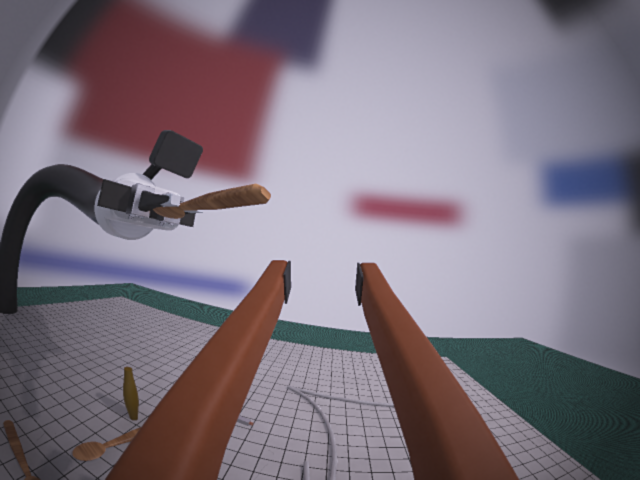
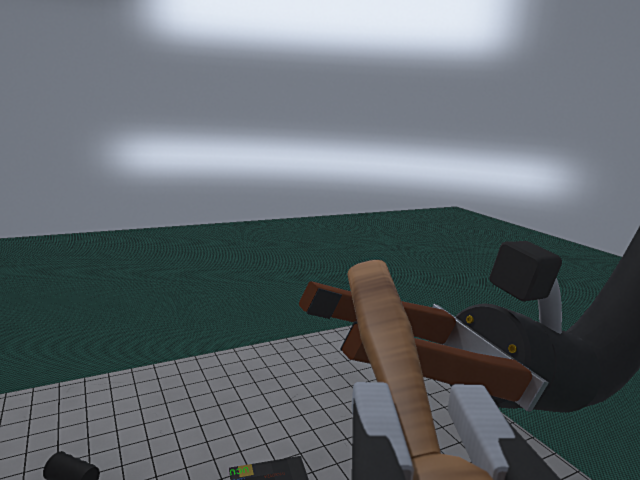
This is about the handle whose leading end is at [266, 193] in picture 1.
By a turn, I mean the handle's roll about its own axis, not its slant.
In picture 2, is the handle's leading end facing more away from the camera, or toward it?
Away
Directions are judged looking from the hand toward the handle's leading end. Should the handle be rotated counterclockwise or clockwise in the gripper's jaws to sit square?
Clockwise
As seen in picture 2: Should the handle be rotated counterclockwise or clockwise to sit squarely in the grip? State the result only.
Clockwise
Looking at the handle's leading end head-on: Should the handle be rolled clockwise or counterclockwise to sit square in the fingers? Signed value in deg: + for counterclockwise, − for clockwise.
18
